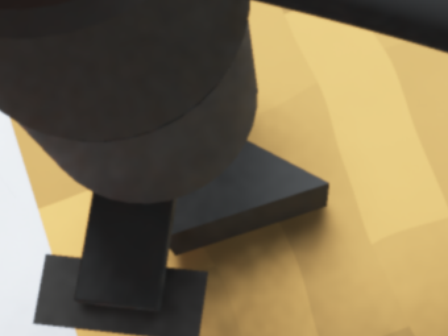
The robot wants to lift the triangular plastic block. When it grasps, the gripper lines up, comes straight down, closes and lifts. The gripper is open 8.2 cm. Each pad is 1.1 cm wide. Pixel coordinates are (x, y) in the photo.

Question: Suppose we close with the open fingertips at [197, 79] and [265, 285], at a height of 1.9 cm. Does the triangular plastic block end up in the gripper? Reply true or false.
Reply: true
